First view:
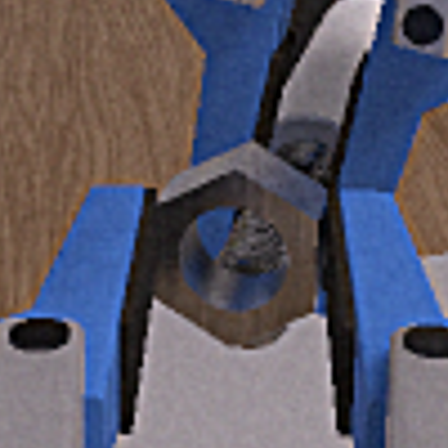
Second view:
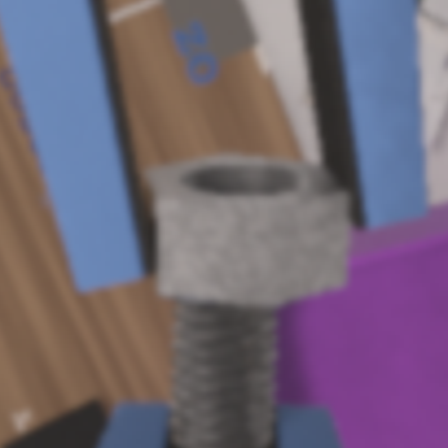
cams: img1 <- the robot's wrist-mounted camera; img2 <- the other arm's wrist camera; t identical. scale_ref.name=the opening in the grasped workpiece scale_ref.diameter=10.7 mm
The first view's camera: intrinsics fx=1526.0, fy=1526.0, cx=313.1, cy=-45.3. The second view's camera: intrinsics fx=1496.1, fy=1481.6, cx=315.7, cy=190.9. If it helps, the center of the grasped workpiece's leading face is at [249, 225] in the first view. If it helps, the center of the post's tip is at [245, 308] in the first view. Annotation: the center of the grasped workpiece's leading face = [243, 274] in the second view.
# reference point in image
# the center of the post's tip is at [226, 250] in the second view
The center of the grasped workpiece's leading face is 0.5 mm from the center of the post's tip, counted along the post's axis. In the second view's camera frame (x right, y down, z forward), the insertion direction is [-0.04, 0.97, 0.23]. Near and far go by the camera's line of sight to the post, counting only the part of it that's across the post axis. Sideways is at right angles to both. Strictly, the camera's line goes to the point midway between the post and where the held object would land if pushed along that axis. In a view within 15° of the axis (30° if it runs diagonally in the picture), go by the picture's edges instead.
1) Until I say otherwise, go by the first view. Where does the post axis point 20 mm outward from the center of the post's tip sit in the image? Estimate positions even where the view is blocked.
[199, 409]

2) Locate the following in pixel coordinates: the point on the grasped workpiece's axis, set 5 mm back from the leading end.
[240, 245]

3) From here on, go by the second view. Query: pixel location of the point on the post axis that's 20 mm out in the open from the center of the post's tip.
[232, 36]

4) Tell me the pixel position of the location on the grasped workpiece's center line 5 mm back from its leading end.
[243, 219]

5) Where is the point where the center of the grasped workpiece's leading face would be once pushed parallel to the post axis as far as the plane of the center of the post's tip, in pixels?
[242, 280]

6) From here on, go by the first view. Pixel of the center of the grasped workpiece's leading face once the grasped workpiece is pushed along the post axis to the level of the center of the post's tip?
[250, 223]

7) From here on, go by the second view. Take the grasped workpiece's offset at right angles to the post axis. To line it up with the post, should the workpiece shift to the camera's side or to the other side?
the other side

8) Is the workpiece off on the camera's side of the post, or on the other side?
the camera's side

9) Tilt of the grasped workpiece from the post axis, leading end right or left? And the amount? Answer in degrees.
Right, 1 deg

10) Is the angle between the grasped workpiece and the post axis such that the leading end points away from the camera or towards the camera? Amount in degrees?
Away, 2 deg
